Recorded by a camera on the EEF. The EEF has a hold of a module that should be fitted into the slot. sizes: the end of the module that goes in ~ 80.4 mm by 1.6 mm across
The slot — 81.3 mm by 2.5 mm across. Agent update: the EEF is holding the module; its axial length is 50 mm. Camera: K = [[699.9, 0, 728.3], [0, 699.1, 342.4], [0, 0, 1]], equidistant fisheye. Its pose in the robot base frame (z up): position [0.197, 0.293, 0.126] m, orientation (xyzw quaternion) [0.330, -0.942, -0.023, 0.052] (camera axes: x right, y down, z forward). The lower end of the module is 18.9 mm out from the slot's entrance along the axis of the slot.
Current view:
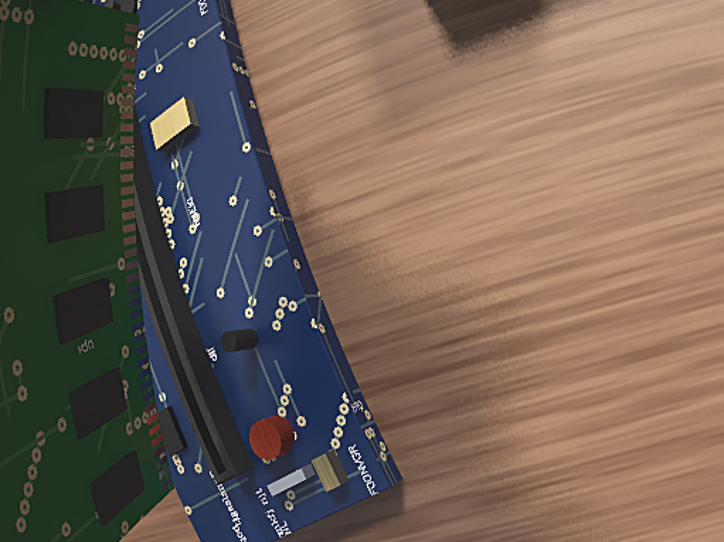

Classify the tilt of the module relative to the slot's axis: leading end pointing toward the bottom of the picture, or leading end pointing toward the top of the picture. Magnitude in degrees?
up, 10°
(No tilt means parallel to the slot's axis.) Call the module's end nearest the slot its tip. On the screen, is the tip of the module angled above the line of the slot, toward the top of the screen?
Yes
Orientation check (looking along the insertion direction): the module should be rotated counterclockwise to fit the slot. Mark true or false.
True
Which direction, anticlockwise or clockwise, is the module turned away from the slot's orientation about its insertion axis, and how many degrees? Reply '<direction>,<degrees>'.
clockwise,26
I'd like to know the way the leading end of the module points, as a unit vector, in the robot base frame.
[0.19, -0.08, -0.98]
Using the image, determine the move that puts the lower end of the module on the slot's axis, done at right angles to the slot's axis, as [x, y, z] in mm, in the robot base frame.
[9.7, 10.6, 0.0]
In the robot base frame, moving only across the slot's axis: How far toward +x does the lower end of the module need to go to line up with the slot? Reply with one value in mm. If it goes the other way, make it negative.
+9.7
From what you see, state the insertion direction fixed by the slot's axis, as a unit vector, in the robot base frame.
[0.00, 0.00, -1.00]
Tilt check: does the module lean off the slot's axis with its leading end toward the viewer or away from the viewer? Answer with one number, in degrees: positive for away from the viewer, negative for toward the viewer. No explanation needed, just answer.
+6
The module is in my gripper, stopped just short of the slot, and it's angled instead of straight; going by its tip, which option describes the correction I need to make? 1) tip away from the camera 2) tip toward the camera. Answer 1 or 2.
2
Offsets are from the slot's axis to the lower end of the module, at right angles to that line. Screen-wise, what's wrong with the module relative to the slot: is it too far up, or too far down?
It's too far up on the screen.
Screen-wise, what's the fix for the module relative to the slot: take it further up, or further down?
Take it further down on the screen.
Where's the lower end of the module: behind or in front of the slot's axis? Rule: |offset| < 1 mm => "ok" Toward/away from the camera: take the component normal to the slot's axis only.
in front
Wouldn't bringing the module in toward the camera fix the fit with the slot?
No
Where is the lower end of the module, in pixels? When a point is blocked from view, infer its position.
(135,262)
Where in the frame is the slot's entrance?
(148,279)
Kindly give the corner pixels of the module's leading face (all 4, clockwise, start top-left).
(132,27), (139,26), (172,478), (165,477)
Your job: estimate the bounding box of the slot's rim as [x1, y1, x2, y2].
[103, 105, 224, 470]
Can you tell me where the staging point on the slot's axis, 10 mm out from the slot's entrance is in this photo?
(115,279)
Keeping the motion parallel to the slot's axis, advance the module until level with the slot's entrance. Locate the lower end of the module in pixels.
(199,263)
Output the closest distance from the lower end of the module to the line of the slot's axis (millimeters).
14.4 mm
